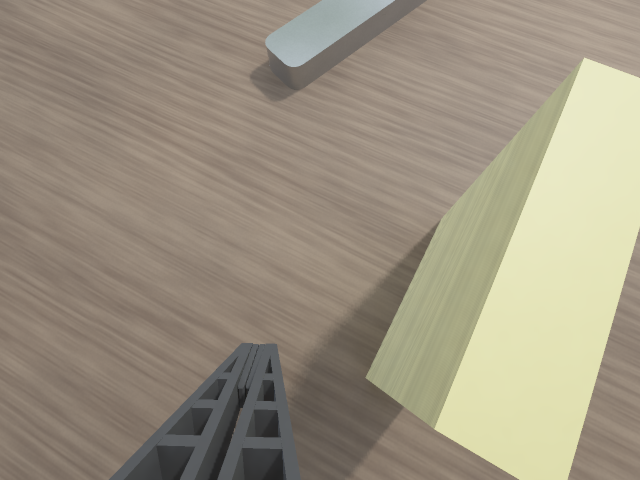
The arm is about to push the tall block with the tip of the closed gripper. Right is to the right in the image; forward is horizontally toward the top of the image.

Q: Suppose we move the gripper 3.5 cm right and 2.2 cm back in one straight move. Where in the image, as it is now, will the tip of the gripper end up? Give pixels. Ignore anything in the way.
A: (368, 428)

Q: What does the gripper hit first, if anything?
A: Nothing
